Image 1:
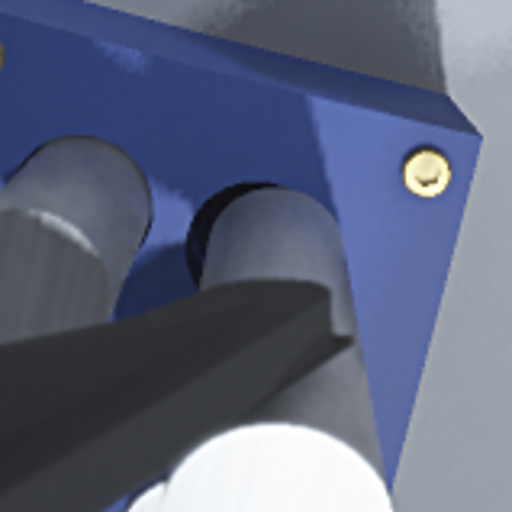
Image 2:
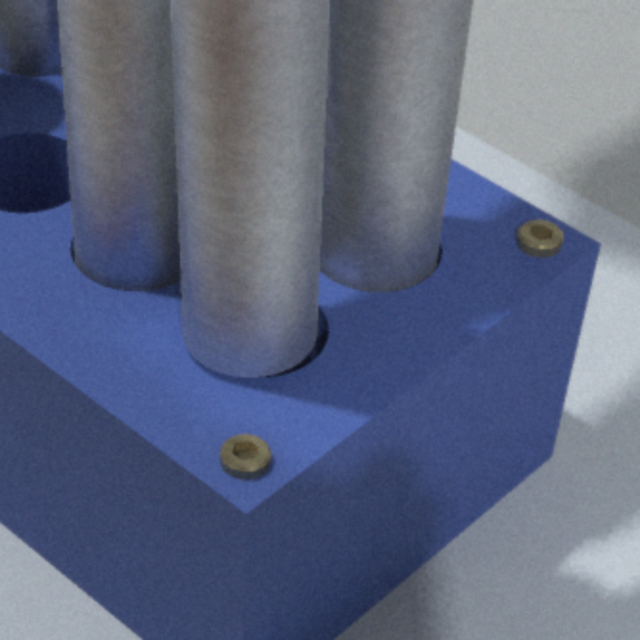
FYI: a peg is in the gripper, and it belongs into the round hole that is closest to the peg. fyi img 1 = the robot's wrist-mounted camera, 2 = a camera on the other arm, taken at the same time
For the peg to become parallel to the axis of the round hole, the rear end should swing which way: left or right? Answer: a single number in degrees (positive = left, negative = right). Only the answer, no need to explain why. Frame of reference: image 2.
-1.4

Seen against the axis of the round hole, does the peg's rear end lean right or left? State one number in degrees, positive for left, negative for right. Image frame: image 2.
1.4

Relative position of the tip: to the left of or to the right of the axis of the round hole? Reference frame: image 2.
left

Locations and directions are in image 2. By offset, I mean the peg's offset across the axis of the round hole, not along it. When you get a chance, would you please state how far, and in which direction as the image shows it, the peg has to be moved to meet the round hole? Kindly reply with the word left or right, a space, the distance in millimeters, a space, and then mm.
right 1.0 mm

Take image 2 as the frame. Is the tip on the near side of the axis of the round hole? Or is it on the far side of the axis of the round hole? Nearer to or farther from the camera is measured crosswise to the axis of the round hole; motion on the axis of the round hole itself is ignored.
near side

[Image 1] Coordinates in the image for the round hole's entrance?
(257, 251)

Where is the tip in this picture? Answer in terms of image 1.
(276, 253)

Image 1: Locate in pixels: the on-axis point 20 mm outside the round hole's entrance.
(254, 295)

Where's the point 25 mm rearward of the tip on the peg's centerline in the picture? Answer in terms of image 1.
(275, 317)

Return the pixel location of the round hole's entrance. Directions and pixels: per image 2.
(258, 328)

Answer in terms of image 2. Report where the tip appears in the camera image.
(250, 331)

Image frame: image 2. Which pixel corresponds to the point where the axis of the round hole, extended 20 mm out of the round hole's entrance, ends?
(263, 194)

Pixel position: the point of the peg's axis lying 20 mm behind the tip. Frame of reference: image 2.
(250, 194)

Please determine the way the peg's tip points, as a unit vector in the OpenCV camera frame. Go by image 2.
[0.02, 0.67, 0.75]

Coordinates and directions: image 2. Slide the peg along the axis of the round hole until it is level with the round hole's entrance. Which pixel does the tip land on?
(249, 339)

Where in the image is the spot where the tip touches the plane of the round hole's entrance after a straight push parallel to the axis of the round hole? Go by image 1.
(276, 251)
